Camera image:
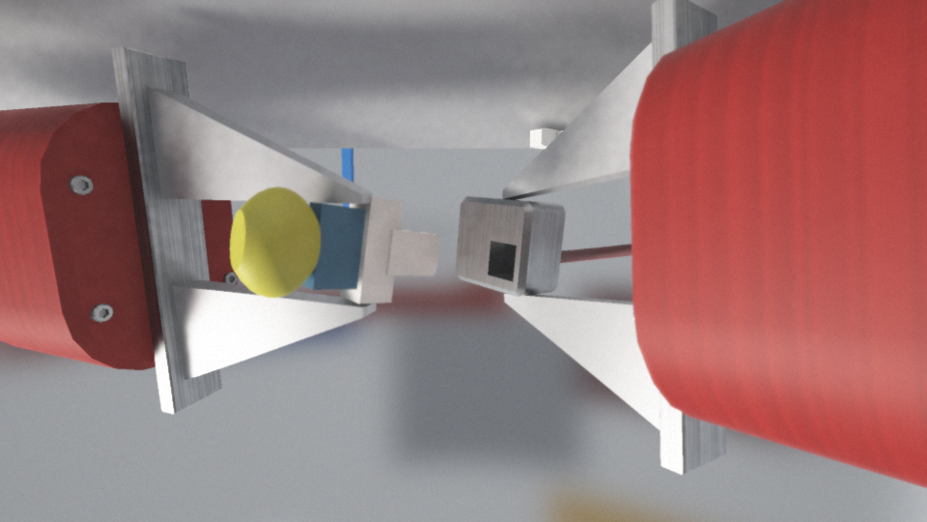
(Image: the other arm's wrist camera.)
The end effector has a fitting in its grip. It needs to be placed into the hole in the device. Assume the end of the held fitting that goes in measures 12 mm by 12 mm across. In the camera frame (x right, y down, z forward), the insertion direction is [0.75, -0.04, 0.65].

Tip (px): [427, 253]
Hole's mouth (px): [501, 260]
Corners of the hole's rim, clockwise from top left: [490, 240], [516, 245], [513, 281], [487, 275]
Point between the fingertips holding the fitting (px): [369, 254]
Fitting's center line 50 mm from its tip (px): [254, 241]
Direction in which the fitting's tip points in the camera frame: [0.70, 0.04, 0.72]
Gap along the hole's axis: 30 mm
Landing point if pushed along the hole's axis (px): [497, 250]
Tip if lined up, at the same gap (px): [431, 264]
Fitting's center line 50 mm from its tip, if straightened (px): [248, 259]
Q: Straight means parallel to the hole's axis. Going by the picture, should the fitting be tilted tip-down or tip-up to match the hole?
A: tip-up
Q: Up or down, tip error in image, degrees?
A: Down 4.4°
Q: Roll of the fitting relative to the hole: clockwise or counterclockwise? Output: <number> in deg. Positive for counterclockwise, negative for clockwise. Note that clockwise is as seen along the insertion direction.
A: 1.1
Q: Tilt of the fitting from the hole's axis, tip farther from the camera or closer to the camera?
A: Farther
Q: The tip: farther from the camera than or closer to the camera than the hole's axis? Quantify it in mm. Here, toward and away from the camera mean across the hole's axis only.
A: Farther, 2 mm
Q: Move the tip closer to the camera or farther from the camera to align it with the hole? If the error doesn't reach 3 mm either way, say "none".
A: none
